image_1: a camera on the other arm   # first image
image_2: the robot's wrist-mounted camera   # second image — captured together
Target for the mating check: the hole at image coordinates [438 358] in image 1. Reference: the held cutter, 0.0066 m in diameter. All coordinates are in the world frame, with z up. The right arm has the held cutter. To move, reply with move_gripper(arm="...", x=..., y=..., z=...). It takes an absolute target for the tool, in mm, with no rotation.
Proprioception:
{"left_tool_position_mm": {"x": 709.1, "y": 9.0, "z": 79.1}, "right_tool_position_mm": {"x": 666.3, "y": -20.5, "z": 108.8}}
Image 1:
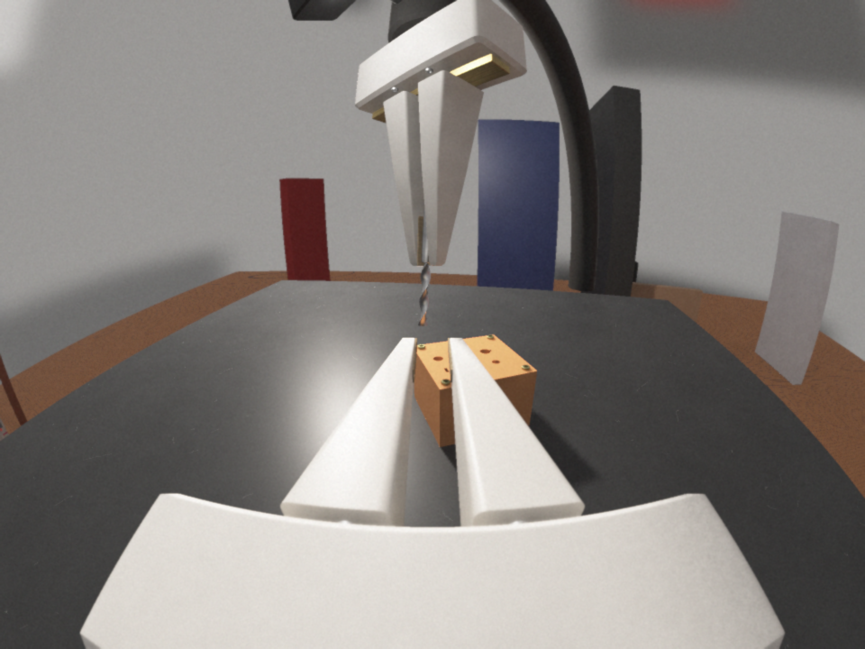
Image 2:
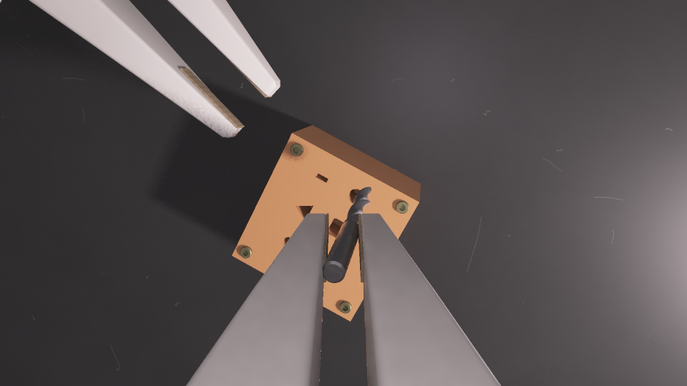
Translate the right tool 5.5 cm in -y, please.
move_gripper(arm="right", x=666.3, y=-75.5, z=108.8)
